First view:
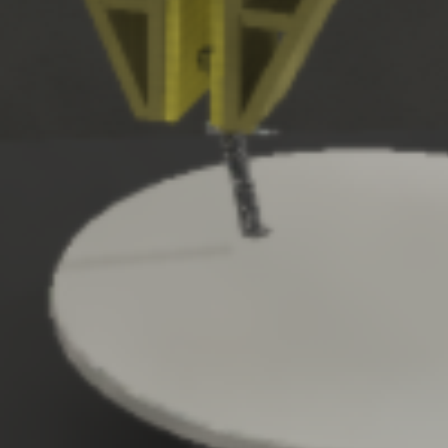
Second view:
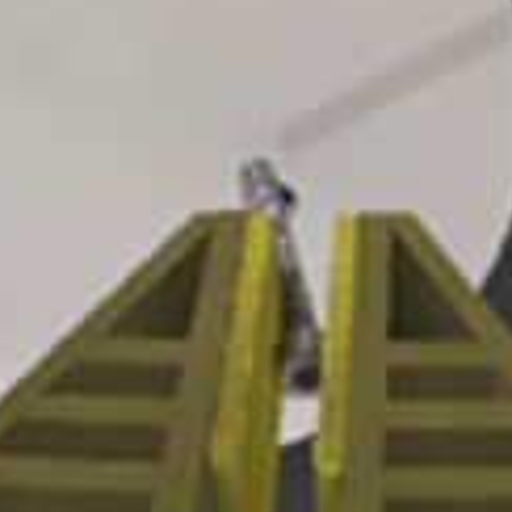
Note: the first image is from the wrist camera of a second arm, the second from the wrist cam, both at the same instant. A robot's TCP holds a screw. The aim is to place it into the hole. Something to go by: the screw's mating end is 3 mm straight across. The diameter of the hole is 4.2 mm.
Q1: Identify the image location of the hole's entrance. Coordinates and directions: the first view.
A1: (254,231)

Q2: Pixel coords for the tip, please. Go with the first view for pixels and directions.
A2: (252,231)

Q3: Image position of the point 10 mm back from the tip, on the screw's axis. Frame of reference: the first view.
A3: (236,158)

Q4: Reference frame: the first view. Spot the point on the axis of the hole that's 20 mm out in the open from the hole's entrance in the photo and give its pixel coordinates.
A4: (260,87)

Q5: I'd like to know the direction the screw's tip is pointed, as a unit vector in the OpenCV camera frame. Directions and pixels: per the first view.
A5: [0.16, 0.96, 0.24]

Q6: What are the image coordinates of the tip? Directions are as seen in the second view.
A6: (255,173)

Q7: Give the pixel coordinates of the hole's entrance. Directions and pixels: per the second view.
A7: (273,203)

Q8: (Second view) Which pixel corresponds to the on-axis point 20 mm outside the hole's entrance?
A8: (249,362)

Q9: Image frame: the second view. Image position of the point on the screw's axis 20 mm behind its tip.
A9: (297,332)

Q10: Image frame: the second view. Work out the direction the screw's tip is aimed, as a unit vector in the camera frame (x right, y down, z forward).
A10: [-0.24, -0.50, 0.83]

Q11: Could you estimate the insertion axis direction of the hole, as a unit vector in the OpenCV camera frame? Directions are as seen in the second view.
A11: [0.00, -0.51, 0.86]

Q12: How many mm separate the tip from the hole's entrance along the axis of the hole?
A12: 2.1 mm

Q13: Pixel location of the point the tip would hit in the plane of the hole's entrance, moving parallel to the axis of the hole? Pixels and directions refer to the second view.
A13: (258,159)

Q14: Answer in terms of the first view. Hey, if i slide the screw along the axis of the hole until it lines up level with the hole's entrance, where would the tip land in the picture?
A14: (251,246)

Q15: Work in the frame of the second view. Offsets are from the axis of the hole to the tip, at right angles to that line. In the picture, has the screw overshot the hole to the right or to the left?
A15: It has overshot to the left.

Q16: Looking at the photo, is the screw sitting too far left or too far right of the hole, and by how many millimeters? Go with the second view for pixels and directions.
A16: Too far left, 1.8 mm

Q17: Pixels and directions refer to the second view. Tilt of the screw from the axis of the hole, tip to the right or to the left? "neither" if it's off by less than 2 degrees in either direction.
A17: left

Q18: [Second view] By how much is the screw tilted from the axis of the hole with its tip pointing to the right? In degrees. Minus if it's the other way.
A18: -14

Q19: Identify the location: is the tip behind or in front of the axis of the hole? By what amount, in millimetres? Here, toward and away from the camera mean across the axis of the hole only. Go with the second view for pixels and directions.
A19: in front, 4.1 mm
